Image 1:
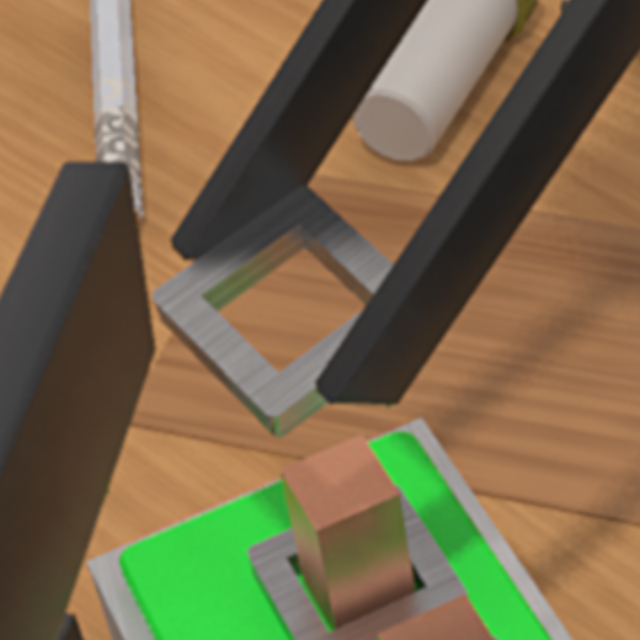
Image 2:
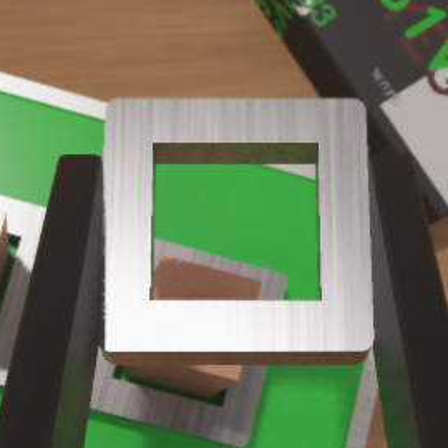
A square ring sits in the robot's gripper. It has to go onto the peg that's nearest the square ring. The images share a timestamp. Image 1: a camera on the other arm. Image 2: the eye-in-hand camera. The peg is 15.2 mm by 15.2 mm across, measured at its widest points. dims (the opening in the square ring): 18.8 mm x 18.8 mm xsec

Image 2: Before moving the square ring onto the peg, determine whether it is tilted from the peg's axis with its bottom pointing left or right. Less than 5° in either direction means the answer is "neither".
Right

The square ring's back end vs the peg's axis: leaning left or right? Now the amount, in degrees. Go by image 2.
9° left

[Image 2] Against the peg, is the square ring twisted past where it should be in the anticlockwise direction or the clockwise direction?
anticlockwise

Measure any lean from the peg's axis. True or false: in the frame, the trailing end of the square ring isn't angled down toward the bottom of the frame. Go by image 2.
True

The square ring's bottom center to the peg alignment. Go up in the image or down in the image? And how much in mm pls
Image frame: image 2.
3 mm down

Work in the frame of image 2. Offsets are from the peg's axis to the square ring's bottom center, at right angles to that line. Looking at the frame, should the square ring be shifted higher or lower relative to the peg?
Lower
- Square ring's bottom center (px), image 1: (295,320)
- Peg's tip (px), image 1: (339,481)
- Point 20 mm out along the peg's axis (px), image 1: (324,401)
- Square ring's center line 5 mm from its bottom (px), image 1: (290,302)
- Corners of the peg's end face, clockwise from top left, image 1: (279,469), (361,434), (400,493), (316,530)
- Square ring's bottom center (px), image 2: (235,239)
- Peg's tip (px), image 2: (200,317)
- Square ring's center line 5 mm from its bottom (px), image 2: (235,224)
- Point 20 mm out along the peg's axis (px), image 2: (220,296)
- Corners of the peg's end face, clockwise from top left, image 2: (163,254), (262,281), (238,380), (137,353)
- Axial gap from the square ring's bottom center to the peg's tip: 42 mm
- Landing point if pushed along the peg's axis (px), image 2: (191,294)
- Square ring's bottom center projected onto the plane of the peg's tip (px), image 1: (328,496)
